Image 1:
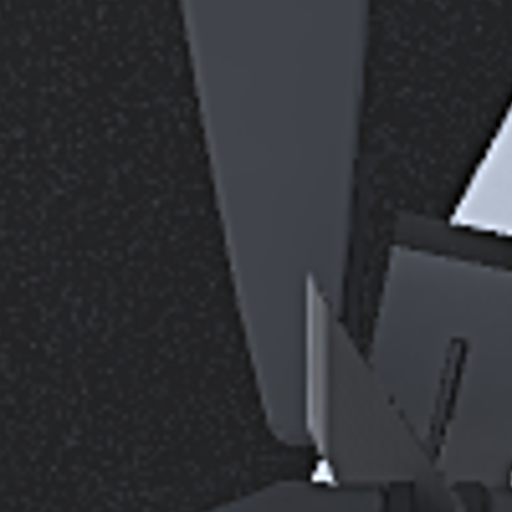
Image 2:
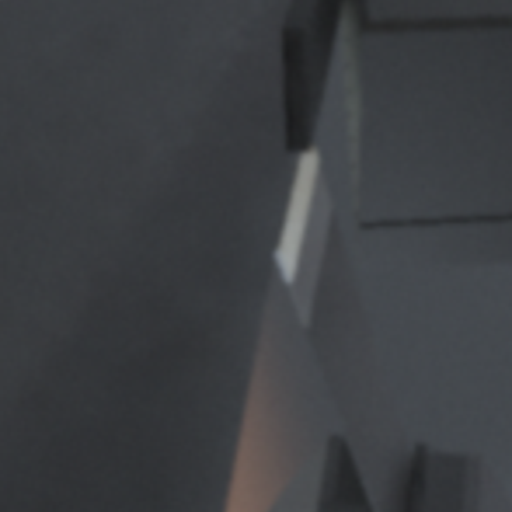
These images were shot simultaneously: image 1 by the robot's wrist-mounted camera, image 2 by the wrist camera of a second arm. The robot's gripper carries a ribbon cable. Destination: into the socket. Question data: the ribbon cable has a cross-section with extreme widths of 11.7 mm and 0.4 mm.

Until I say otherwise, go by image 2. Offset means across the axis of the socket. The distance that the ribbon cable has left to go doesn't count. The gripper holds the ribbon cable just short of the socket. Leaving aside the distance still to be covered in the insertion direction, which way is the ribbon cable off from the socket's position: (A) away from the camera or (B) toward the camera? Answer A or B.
B
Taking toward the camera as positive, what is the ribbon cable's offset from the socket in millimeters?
4.0 mm
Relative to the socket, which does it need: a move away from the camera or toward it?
away
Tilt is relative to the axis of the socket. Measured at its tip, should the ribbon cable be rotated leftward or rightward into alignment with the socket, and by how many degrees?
Rightward, 11°
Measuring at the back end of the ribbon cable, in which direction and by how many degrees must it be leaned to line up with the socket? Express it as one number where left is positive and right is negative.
+11°
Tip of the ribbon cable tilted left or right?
Left
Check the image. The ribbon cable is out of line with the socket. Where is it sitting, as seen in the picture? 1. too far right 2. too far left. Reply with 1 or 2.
2
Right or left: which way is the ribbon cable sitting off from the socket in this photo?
left
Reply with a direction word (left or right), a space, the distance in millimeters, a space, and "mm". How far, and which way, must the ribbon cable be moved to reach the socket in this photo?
right 10.9 mm
